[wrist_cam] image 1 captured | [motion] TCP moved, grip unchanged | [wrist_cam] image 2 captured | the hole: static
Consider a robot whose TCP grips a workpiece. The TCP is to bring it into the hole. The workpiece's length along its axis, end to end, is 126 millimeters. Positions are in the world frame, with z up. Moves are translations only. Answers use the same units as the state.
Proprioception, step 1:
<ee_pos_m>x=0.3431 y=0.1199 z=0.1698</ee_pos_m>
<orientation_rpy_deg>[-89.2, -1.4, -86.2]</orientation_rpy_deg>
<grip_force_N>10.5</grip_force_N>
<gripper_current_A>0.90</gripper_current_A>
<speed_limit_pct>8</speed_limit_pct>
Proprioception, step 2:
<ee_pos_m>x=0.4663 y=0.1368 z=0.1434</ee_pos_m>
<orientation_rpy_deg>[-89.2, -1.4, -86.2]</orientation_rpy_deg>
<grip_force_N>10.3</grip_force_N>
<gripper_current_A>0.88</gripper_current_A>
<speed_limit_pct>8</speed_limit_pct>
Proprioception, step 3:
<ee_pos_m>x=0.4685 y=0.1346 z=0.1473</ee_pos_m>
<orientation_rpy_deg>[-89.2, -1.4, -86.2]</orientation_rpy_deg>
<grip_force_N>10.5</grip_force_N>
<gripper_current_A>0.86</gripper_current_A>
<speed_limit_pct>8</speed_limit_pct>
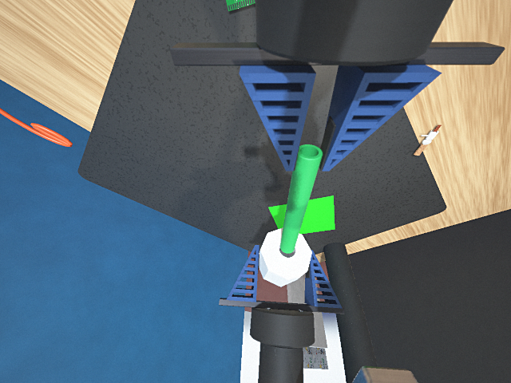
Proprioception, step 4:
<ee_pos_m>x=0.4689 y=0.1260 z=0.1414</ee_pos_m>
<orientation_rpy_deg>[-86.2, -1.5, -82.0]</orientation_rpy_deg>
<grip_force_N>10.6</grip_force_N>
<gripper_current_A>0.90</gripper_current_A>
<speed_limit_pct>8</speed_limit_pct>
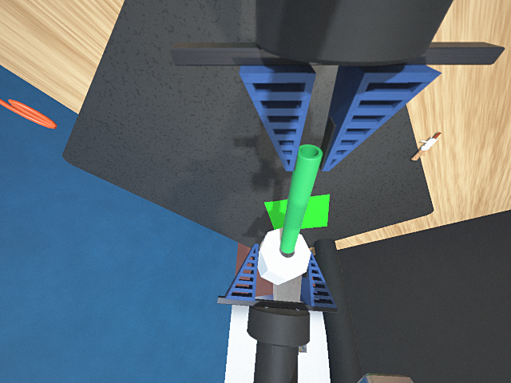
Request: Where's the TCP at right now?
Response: x=0.4689 y=0.1260 z=0.1414
